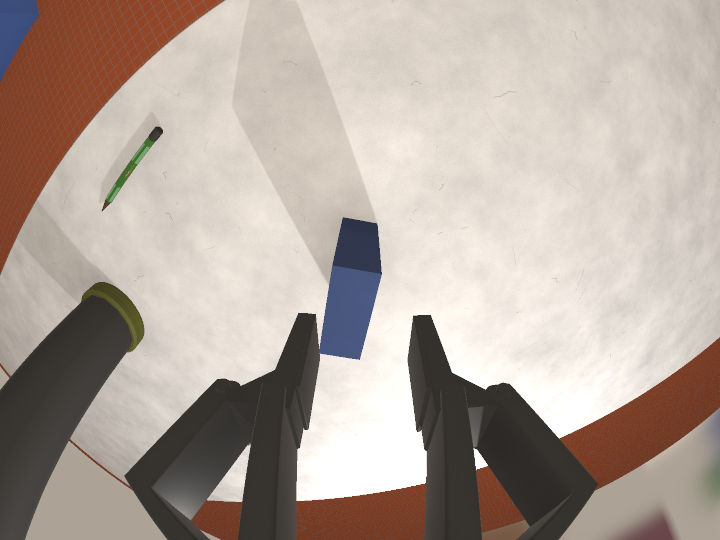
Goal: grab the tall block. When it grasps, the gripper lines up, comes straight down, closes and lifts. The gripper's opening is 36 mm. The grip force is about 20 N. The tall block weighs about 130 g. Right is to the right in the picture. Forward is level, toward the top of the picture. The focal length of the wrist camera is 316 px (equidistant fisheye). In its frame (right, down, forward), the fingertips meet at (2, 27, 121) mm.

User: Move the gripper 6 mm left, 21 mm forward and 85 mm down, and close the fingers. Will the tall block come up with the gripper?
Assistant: No

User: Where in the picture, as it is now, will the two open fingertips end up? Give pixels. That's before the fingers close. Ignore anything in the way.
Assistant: (326, 215) and (386, 216)

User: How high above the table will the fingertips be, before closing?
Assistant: 50 mm

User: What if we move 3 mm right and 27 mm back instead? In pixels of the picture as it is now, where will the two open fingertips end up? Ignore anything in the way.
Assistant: (330, 383) and (410, 384)

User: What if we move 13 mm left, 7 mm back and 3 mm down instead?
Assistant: (290, 344) and (376, 347)
